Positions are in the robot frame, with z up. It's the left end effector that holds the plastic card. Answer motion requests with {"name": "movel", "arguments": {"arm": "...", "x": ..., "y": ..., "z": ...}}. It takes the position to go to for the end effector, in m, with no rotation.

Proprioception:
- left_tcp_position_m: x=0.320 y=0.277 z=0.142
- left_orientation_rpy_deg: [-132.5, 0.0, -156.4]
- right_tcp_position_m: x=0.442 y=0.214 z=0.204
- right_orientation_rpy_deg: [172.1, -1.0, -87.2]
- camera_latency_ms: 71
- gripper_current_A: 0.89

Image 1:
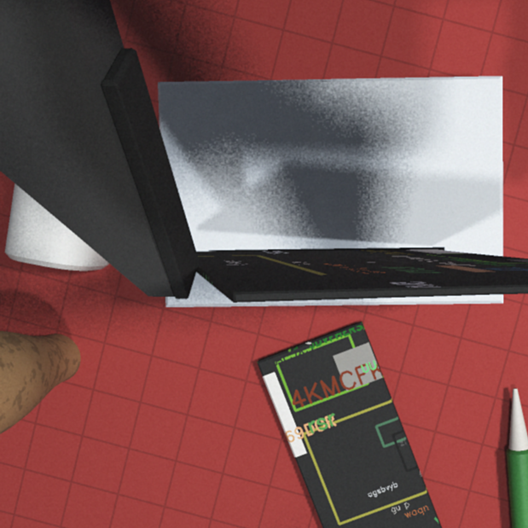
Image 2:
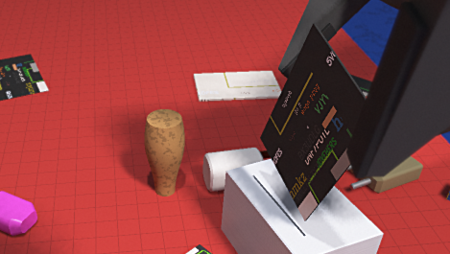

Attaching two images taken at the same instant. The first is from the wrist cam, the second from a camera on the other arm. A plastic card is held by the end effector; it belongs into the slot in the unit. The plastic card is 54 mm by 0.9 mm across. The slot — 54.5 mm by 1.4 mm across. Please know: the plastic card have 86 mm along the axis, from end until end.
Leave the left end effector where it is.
{"name": "movel", "arguments": {"arm": "left", "x": 0.320, "y": 0.277, "z": 0.142}}
